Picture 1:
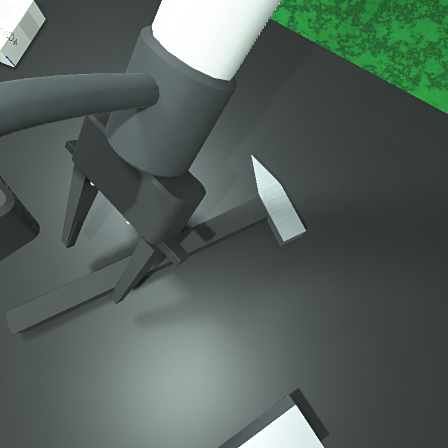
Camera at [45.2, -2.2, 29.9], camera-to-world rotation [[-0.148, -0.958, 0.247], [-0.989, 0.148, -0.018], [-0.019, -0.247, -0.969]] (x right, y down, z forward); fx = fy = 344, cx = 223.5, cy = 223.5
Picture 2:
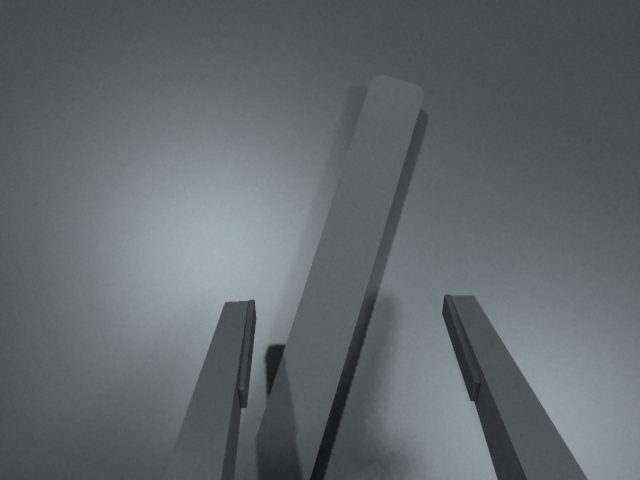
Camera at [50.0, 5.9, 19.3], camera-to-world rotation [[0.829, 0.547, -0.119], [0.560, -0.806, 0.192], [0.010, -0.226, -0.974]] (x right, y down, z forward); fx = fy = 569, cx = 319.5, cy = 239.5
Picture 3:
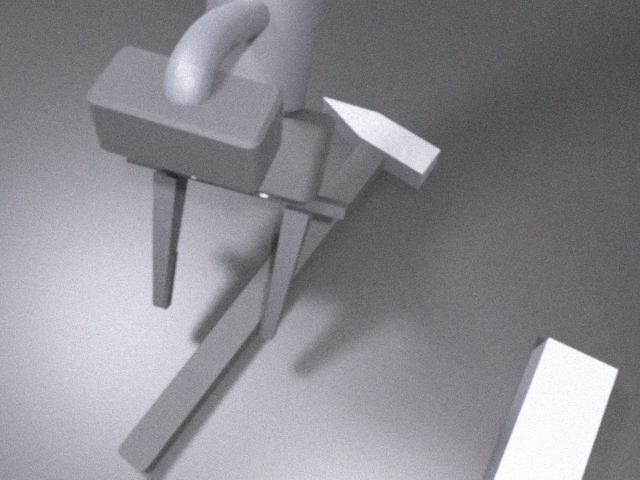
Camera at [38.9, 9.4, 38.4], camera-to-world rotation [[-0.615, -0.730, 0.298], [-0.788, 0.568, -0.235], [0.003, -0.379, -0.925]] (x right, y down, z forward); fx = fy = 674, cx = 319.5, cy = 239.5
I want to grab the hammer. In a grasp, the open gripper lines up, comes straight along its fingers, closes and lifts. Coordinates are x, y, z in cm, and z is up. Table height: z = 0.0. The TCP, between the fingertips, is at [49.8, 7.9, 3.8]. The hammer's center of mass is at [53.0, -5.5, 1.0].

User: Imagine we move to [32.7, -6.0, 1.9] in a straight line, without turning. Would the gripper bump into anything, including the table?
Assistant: Yes.
